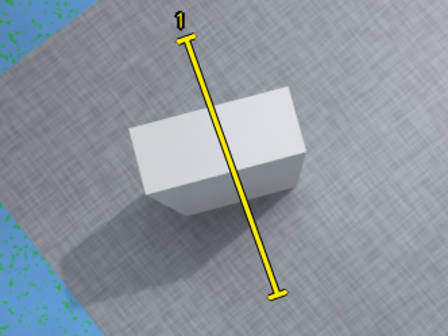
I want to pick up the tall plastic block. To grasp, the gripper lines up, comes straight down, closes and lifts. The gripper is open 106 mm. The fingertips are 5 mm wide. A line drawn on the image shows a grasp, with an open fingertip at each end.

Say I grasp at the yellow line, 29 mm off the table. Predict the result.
It's held firmly, and lifts cleanly.
